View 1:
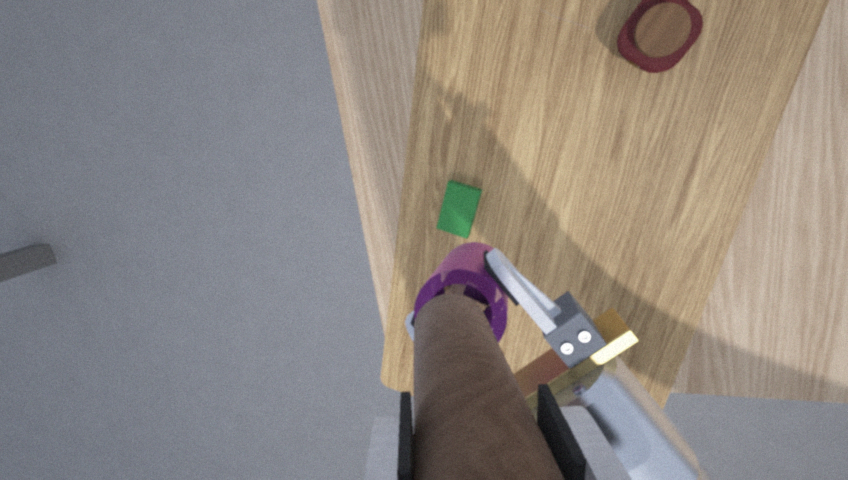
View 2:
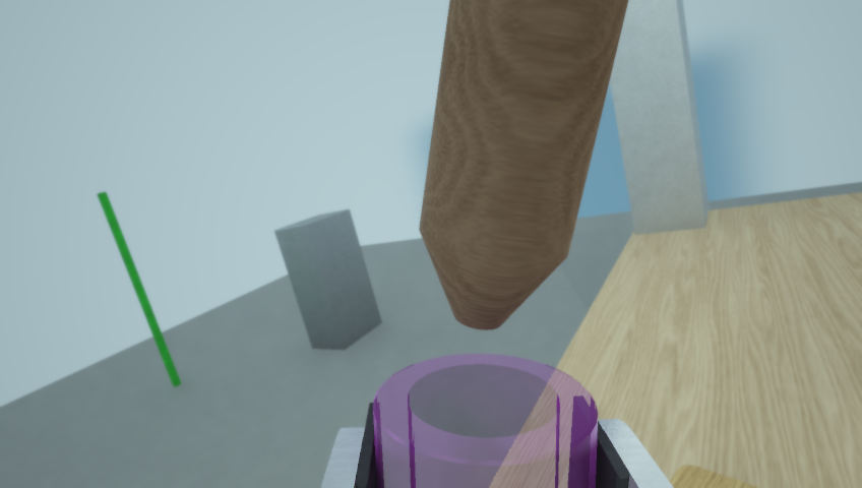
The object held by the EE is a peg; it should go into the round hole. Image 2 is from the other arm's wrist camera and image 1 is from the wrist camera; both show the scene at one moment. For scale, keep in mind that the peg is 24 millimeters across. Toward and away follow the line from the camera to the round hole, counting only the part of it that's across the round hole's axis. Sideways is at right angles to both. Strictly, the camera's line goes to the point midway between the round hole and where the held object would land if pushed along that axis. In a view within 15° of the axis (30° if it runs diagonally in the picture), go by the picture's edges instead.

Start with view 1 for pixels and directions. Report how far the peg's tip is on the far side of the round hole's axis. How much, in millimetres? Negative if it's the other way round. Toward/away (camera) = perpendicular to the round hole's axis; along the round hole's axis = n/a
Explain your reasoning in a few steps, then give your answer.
View 1: tip at [447, 315], round hole at [459, 315]
View 2: tip at [477, 318], round hole at [482, 395]
Let g be the gap along the axis, d the offset away from view 1's camera, and s the offset to the right in view 1
s ≈ -4.1 mm
In view 1 it looks 1.6 mm out along the axis: 0.32 g + 0.95 d + 0.03 s = 1.6
In view 2 it looks 12.4 mm out along the axis: 0.89 g - 0.27 d - 0.37 s = 12.4
Solving: g = 11.6 mm, d = -2.1 mm
Answer: -2.1
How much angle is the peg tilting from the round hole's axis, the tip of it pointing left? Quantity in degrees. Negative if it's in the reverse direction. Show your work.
Tip at [447, 315]
50 mm back along its center line: [461, 379]
If it were straight, that would be at [419, 376]
The difference has a component of 40.4 px right
At about 4.07 px/mm, that's 40.4 / 4.07 = 9.9 mm
Its tail end leans asin(9.9 / 50) = 11° that way, so its tip points left
Answer: 11
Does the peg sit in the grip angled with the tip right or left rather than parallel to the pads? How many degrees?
0°
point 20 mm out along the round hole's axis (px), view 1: [452, 333]
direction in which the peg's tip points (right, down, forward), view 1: [-0.02, -0.16, 0.99]
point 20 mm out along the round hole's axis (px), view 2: [481, 276]
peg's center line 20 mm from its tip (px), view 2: [498, 204]
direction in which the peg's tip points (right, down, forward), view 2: [-0.14, 0.95, 0.29]
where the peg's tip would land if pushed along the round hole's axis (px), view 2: [478, 382]
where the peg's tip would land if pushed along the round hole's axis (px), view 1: [451, 306]
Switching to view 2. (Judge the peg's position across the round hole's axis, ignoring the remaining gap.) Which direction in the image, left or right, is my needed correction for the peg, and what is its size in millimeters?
Right, 0.6 mm
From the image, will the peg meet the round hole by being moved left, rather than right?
No
